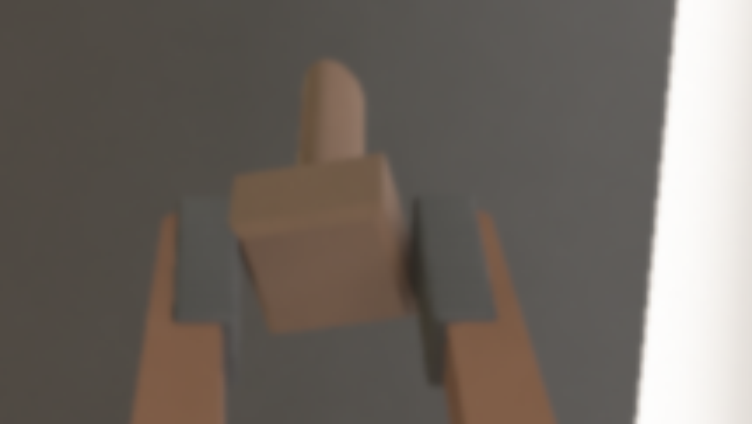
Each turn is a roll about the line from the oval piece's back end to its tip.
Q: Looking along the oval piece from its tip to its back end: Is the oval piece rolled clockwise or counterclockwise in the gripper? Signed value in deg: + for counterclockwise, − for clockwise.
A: -15
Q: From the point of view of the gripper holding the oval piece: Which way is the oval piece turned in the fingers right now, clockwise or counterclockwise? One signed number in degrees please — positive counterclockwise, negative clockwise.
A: 15
